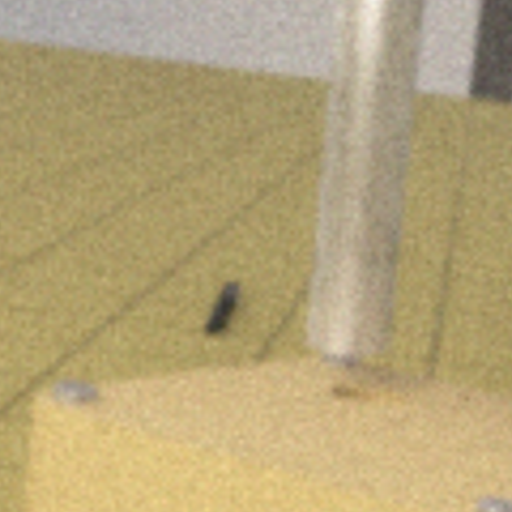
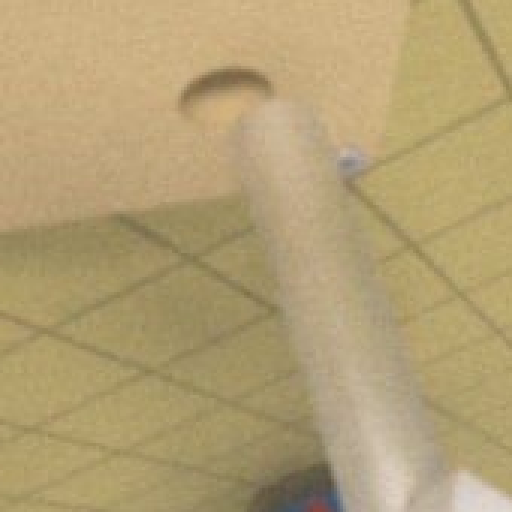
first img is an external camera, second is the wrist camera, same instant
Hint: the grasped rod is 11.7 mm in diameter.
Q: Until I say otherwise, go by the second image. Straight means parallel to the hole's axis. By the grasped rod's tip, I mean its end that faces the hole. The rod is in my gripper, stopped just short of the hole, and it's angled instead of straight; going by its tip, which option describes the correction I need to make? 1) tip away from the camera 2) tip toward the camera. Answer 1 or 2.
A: 2
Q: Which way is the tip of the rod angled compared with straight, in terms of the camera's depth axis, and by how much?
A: Away from the camera, 3°
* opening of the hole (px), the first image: [372, 396]
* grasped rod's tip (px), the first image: [347, 345]
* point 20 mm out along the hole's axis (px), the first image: [389, 255]
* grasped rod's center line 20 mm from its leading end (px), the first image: [361, 205]
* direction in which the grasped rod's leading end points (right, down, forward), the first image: [-0.10, 0.98, 0.16]
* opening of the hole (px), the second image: [226, 101]
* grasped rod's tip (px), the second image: [276, 132]
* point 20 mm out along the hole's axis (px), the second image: [269, 236]
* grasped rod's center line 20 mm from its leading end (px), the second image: [321, 266]
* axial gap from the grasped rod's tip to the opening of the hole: 6.4 mm
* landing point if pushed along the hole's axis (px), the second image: [262, 91]
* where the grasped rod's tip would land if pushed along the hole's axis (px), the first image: [342, 390]
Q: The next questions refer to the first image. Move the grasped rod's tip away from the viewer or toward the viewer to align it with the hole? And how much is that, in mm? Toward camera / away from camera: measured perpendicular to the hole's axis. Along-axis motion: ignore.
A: 1.7 mm toward
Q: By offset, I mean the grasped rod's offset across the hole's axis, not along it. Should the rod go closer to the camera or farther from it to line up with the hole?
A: Closer
